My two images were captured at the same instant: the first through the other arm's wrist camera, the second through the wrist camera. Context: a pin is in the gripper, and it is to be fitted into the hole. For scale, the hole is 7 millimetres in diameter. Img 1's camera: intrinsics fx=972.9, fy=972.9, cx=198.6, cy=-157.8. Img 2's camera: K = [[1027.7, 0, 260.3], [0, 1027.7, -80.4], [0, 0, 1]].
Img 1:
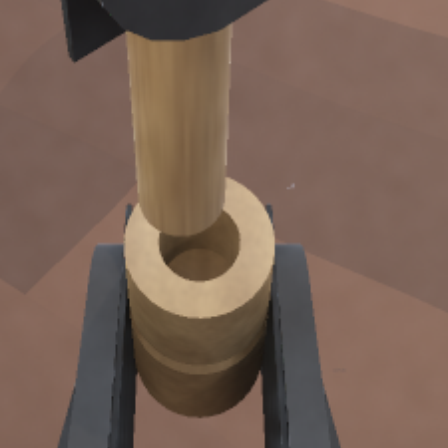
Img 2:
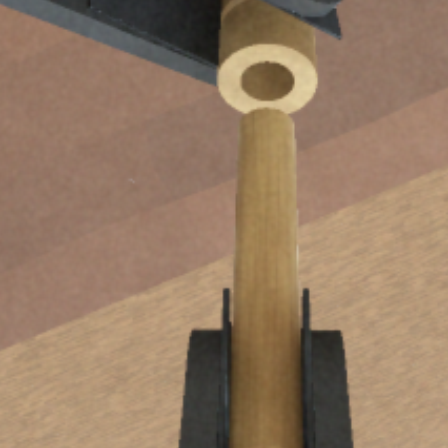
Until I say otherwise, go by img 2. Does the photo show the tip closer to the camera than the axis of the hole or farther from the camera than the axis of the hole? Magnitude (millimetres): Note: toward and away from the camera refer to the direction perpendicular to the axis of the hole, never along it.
1.9 mm closer
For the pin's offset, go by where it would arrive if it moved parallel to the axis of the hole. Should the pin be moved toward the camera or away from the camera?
away from the camera
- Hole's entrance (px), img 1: (199, 240)
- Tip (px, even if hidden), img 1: (181, 197)
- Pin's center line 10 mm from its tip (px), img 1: (180, 125)
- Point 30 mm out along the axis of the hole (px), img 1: (200, 18)
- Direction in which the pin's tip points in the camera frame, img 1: [0.00, 0.75, 0.66]
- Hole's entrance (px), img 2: (267, 81)
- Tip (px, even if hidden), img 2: (266, 125)
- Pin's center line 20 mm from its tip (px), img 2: (266, 264)
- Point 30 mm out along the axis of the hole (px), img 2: (267, 279)
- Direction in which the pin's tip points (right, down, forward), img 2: [0.01, -0.57, 0.82]
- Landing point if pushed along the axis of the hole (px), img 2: (266, 70)
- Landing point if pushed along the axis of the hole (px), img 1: (182, 255)
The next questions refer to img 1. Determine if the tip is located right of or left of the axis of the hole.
Left
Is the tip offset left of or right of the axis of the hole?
Left
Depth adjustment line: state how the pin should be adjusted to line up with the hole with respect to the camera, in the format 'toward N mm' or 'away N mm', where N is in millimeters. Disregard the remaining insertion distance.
away 1.3 mm
